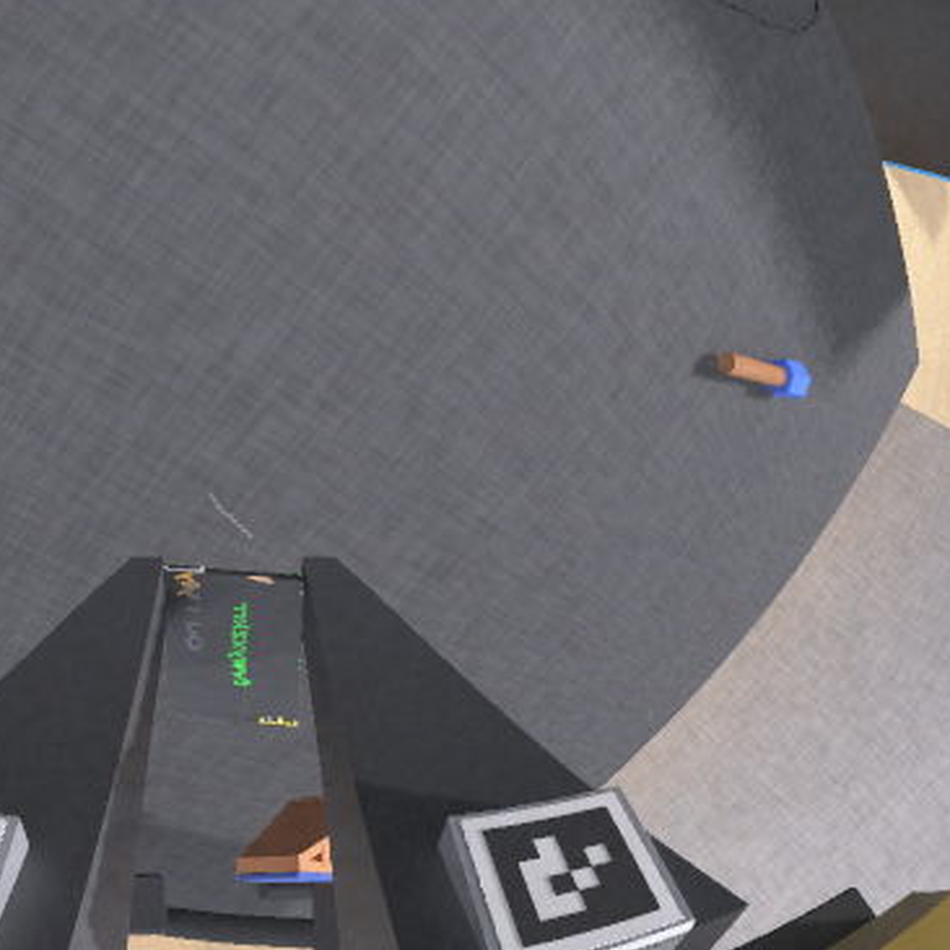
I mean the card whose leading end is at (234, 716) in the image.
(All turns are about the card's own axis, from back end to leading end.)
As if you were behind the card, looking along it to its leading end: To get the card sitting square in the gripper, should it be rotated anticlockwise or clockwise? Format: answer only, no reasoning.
anticlockwise

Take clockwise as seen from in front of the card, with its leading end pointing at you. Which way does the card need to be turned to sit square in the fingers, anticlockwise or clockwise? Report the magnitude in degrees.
10 degrees clockwise

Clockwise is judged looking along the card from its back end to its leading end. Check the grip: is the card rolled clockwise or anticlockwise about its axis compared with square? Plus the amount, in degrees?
10 degrees clockwise
